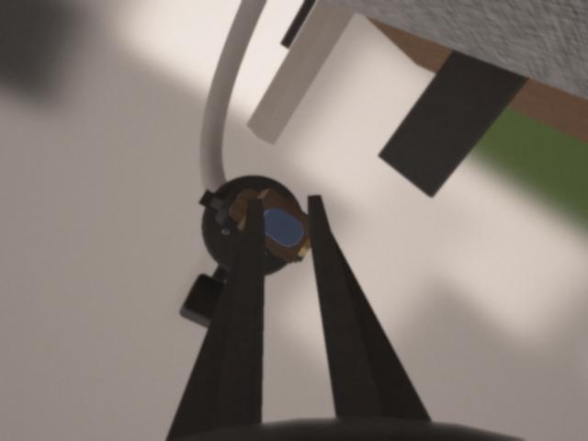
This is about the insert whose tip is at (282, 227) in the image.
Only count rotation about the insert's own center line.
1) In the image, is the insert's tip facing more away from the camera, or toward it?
toward
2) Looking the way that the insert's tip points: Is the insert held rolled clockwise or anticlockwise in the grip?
anticlockwise
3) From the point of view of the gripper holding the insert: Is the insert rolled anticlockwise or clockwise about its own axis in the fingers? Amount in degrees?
anticlockwise, 4 degrees
